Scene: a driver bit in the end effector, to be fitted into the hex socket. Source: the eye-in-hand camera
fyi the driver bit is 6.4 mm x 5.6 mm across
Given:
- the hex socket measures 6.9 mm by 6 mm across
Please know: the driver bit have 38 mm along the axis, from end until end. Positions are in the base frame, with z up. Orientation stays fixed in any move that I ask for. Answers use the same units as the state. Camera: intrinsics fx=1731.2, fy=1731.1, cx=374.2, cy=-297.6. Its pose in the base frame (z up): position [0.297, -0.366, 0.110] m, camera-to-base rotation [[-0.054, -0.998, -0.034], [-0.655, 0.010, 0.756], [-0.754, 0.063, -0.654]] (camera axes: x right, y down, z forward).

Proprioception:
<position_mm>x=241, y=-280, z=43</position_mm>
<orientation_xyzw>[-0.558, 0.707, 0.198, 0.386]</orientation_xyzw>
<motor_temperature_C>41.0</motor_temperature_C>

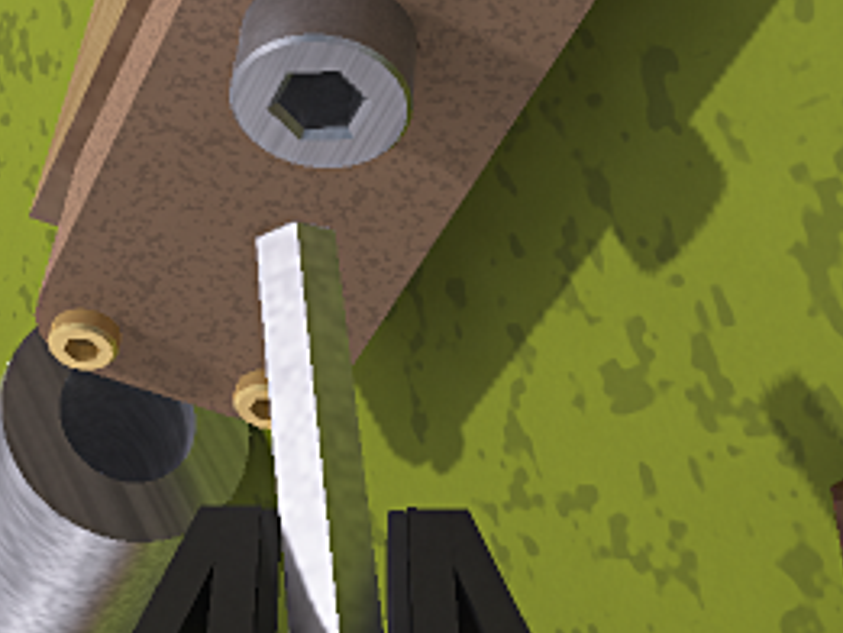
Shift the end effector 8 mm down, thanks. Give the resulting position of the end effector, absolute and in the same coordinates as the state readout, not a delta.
x=241, y=-280, z=35

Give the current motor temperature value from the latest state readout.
41.0 C

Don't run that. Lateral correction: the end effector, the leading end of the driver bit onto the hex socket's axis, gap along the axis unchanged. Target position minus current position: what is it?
x=1, y=-1, z=0
